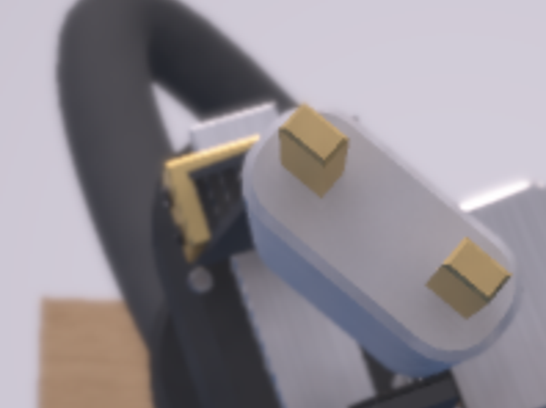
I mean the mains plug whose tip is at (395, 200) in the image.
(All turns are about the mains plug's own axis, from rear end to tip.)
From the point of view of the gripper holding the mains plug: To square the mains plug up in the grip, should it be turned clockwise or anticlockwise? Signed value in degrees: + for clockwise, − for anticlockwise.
-31
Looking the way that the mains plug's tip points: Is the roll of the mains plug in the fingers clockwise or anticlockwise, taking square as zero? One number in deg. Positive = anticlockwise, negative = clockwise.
-31
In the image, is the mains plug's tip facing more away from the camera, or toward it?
Toward
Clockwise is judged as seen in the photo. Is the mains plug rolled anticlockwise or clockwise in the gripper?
Anticlockwise
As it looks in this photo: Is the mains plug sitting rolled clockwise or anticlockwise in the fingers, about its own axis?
Anticlockwise
